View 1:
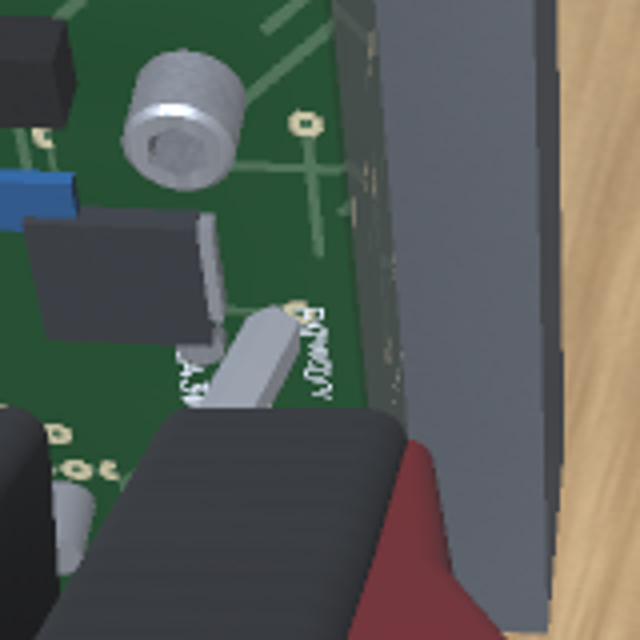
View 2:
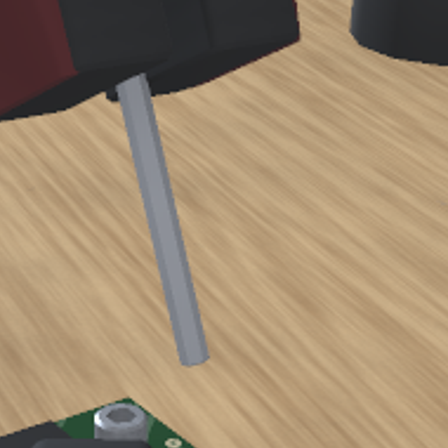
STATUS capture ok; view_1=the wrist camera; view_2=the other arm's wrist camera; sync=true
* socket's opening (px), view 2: (121, 415)
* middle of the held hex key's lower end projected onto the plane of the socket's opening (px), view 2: (192, 422)
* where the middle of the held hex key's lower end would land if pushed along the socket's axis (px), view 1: (293, 235)
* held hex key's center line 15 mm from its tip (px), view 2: (164, 228)
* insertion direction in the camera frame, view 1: [0.05, -0.75, 0.66]
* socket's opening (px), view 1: (177, 152)

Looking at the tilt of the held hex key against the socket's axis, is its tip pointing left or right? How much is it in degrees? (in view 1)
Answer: 7.9 degrees right

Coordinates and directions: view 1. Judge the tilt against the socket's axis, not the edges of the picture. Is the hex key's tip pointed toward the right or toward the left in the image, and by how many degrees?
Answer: Toward the right, 7.9°
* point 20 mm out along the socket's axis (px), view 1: (114, 416)
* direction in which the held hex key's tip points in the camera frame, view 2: [0.24, 0.93, 0.29]
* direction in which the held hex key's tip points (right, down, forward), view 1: [0.08, -0.44, 0.89]

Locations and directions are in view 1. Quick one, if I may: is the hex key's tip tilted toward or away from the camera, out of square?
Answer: Away

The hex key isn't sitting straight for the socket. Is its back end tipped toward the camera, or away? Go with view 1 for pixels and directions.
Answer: Toward
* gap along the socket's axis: 7.7 mm
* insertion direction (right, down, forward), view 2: [-0.01, 0.82, 0.58]
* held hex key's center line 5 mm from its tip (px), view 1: (256, 366)
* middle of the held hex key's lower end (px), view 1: (274, 331)
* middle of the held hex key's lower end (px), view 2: (195, 362)
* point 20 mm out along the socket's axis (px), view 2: (124, 253)

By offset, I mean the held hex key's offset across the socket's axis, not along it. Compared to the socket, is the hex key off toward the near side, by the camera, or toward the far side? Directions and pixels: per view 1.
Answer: Toward the far side, 4.0 mm.

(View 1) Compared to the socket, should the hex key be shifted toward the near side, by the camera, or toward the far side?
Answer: Toward the near side, 4.0 mm.

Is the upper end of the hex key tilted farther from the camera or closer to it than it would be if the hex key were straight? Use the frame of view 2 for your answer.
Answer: farther

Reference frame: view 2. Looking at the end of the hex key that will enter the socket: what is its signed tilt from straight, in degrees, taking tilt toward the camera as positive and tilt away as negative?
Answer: 17.1°
